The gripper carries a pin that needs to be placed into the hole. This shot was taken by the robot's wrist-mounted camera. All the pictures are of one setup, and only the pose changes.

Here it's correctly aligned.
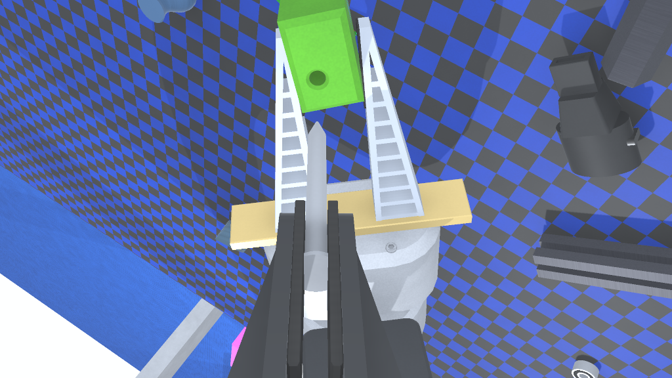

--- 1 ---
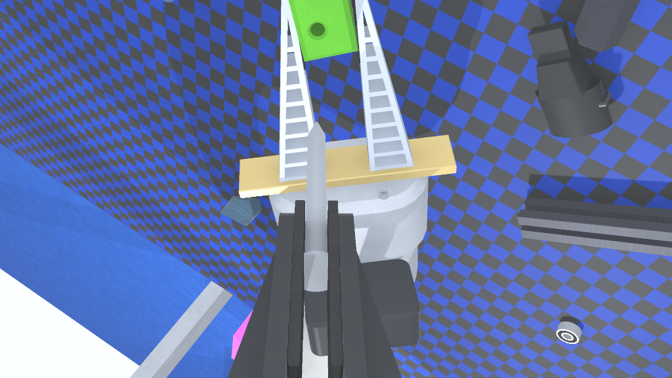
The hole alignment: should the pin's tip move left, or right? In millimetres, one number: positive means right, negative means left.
0.0

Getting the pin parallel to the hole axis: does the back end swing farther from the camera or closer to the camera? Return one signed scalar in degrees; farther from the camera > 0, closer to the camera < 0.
0

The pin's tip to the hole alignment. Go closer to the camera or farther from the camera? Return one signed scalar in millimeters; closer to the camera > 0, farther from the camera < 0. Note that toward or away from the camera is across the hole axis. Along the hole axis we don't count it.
0.2

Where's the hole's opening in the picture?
x=317, y=30

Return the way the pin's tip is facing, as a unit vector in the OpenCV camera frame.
[-0.02, -0.60, 0.80]

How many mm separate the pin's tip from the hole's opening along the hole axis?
63.2 mm

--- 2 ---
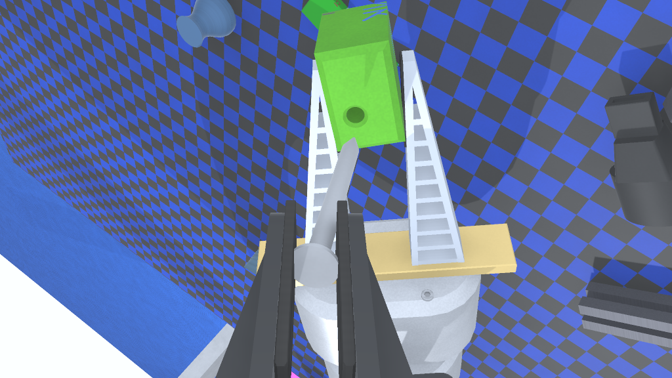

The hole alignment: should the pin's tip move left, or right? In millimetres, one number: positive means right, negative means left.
0.1

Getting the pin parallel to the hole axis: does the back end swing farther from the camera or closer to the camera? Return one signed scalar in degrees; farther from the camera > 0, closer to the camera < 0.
4

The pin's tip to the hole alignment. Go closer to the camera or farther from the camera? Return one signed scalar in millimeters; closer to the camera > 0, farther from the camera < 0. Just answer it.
3.6

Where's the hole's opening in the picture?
x=355, y=116

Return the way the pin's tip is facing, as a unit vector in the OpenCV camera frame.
[0.16, -0.51, 0.85]

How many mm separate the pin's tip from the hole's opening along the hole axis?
5.9 mm
